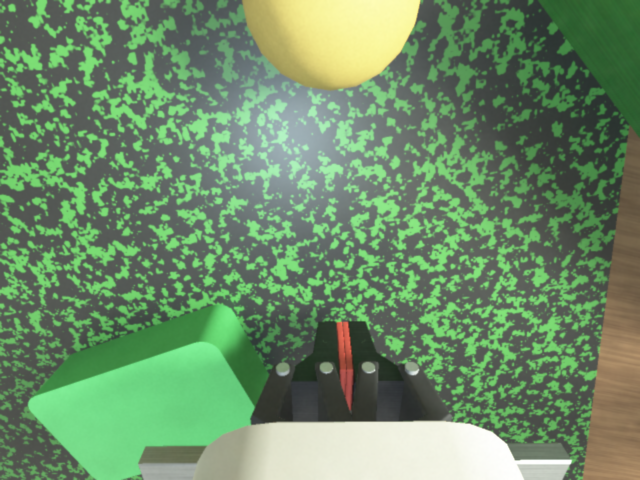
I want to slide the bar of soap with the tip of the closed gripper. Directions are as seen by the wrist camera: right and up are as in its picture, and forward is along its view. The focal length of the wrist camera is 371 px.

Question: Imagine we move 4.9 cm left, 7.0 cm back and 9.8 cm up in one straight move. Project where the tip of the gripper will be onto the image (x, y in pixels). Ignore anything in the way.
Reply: [155, 14]

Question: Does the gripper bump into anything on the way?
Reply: No.

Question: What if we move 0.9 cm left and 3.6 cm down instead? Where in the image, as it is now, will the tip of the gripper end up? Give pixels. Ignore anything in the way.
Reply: [321, 423]
